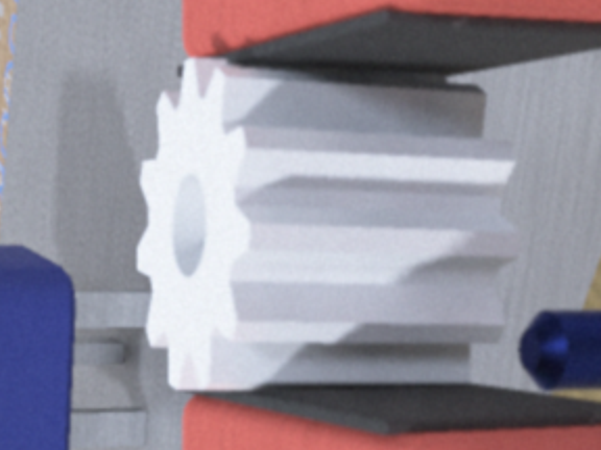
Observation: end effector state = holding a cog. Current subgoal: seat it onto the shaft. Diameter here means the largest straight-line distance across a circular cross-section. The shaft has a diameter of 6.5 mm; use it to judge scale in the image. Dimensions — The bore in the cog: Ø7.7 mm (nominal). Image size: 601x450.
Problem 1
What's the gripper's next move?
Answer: Move the cog 9.2 mm toward the bottom of the picture and 0.6 mm to the near side. Then push it straight on.
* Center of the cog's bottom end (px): (442, 233)
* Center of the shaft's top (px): (528, 350)
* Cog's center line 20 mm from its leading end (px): (198, 225)
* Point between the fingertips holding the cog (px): (292, 228)
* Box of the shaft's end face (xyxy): [518, 329, 539, 372]
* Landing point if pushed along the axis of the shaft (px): (524, 234)
